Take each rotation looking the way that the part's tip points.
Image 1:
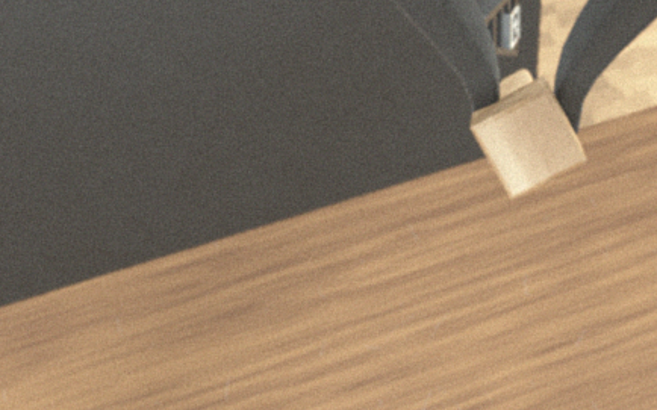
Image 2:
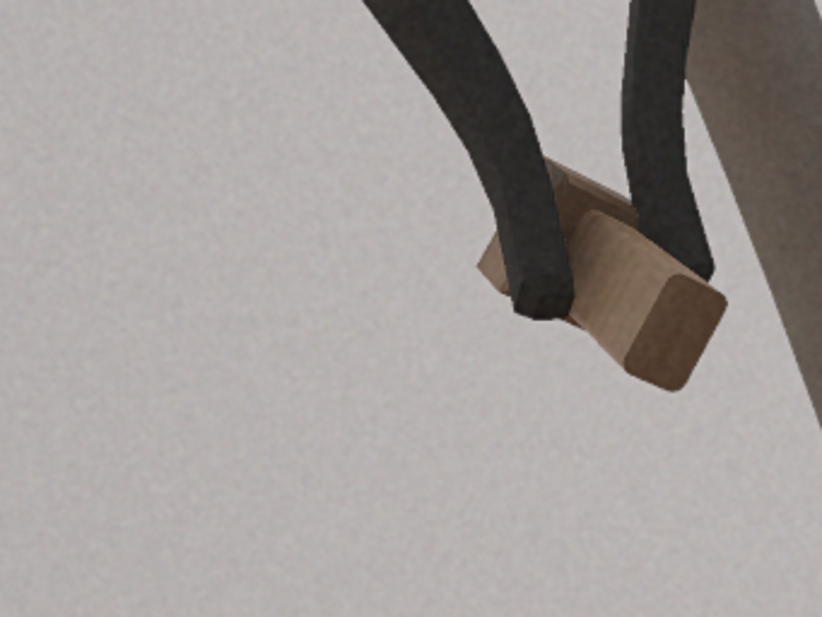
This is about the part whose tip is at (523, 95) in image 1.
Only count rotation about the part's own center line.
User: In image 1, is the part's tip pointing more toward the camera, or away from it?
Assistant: away

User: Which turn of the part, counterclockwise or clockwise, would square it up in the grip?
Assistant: clockwise

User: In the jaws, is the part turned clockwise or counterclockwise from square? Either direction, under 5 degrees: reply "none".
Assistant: counterclockwise
